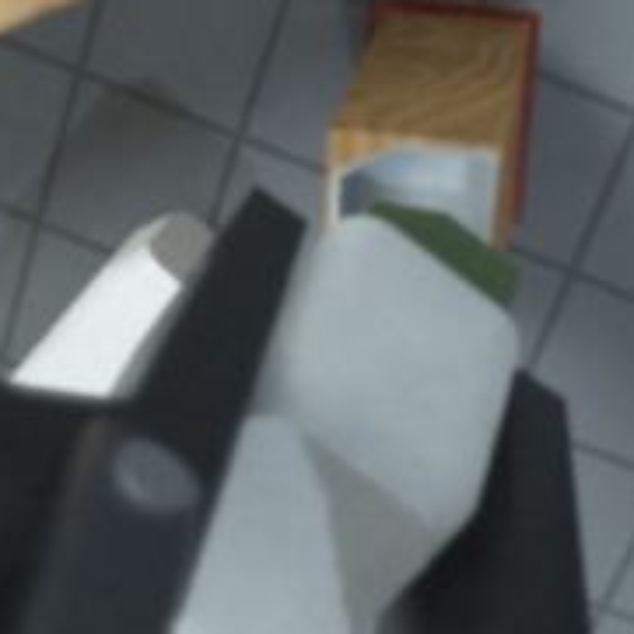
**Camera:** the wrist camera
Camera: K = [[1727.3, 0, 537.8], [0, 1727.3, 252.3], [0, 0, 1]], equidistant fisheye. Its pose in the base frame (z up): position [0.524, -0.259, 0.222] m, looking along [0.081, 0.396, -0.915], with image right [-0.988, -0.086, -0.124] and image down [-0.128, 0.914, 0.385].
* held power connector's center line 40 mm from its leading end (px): (278, 549)
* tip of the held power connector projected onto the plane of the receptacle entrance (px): (410, 234)
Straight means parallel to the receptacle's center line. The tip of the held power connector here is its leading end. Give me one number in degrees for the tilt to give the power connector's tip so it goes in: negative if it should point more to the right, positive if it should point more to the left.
+4°
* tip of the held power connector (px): (389, 304)
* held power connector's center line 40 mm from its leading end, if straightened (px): (317, 552)
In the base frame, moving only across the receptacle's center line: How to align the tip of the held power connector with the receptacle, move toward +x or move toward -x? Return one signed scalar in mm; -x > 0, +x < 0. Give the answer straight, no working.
0.0
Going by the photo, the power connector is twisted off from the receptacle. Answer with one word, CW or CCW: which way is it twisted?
CW
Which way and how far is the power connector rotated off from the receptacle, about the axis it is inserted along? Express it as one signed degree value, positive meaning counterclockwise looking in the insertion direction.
-33°
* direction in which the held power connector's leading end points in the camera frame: [0.11, -0.39, 0.91]
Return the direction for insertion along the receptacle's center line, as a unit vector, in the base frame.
[0.08, 0.00, -1.00]
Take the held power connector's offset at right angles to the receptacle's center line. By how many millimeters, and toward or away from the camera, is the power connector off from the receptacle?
2.2 mm toward the camera.
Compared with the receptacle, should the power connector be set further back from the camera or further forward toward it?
Further back
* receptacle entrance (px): (408, 255)
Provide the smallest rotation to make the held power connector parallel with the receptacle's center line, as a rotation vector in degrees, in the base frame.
[0, -4, 0]
